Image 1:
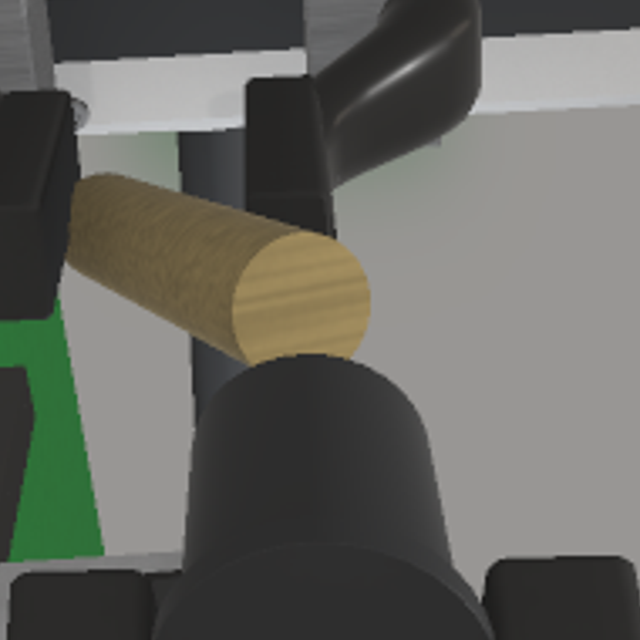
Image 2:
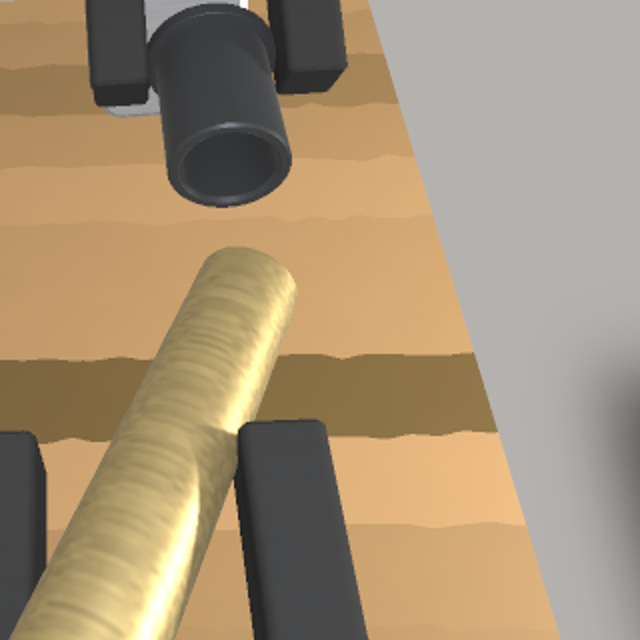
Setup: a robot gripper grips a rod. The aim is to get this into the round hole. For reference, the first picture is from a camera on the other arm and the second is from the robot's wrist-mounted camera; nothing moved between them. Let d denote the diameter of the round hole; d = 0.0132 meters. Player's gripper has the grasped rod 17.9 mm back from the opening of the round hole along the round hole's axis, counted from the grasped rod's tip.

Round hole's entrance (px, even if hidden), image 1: (309, 456)
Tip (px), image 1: (302, 308)
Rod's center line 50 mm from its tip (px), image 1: (119, 231)
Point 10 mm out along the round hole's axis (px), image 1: (305, 387)
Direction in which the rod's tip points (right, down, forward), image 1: [0.32, 0.05, -0.95]
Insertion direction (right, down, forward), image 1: [-0.07, 0.33, -0.94]
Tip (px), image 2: (247, 287)
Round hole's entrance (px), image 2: (229, 169)
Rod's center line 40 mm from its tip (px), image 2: (134, 545)
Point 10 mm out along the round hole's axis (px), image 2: (239, 224)
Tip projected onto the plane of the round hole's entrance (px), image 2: (229, 183)
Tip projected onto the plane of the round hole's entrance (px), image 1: (309, 420)
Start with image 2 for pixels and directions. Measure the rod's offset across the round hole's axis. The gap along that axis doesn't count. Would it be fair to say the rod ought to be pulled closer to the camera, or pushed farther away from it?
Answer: pulled
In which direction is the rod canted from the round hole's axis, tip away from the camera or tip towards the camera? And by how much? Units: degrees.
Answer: Away, 18°
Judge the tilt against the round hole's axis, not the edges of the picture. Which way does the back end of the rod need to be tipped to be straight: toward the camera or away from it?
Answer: The back end needs to be tipped away from the camera.
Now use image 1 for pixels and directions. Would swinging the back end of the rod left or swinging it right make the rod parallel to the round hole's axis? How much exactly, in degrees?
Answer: Right, 24°
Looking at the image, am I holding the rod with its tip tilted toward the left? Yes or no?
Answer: No
